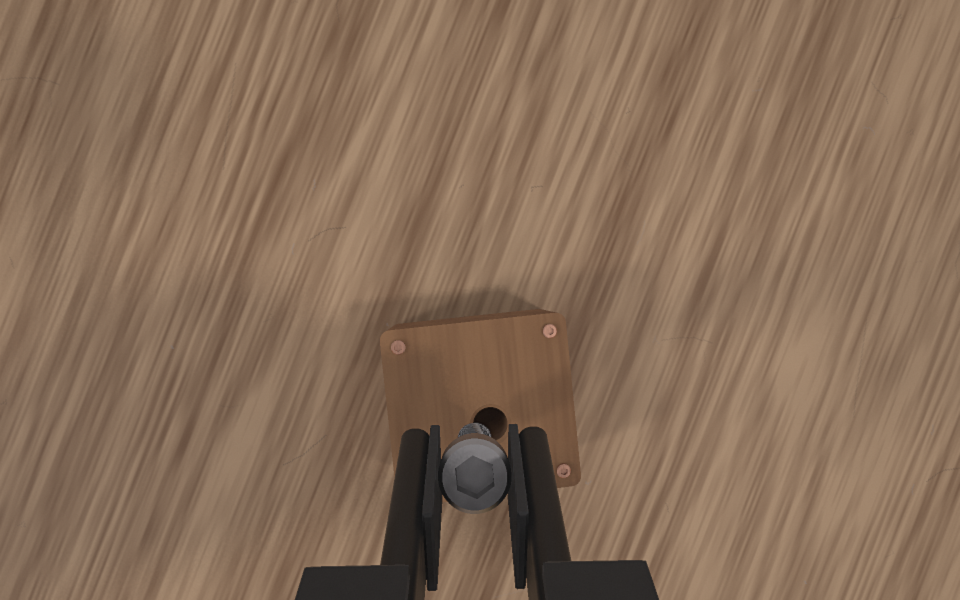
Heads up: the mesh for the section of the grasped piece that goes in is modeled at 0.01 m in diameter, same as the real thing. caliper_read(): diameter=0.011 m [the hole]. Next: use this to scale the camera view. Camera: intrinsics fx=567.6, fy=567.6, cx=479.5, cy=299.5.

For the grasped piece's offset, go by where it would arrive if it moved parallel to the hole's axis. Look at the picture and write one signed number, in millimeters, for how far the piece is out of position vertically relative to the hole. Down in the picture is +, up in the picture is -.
+1.0 mm
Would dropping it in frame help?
No
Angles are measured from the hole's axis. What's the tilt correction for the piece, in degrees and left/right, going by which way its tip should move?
3° left
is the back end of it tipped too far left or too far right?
left
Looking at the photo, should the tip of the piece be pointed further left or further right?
It should be pointed further left.
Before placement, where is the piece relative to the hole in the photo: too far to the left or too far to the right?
It's too far to the left.
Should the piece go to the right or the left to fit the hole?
It should go to the right.
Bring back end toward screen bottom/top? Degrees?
Toward screen bottom, 6°
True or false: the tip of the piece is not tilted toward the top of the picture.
True
